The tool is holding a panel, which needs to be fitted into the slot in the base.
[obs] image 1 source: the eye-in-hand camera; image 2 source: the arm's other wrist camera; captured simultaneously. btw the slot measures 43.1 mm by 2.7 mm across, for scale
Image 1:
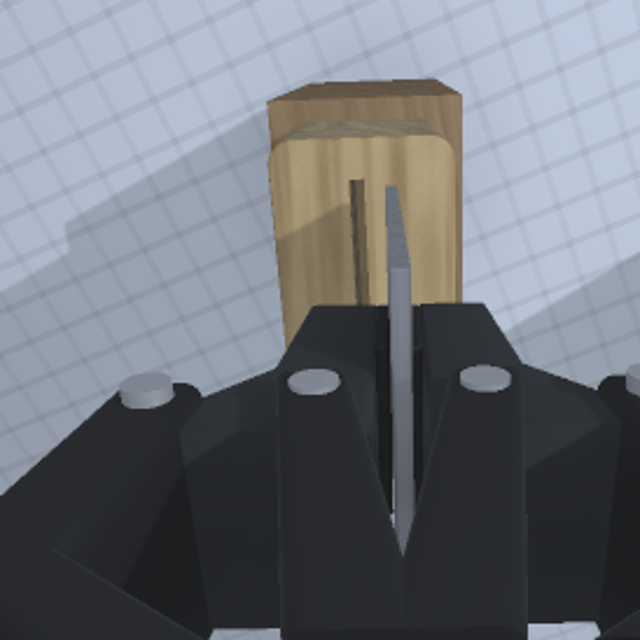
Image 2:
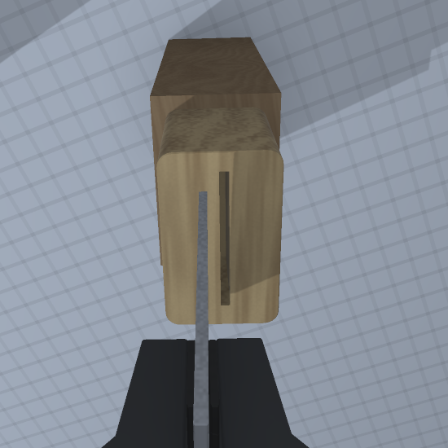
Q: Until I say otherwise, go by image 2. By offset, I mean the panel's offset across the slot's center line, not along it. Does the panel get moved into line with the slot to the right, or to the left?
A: right

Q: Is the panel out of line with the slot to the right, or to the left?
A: left

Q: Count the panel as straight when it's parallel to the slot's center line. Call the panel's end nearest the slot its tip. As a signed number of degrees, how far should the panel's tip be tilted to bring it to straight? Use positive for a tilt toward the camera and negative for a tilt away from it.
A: -2°

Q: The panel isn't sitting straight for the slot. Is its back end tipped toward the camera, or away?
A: Away
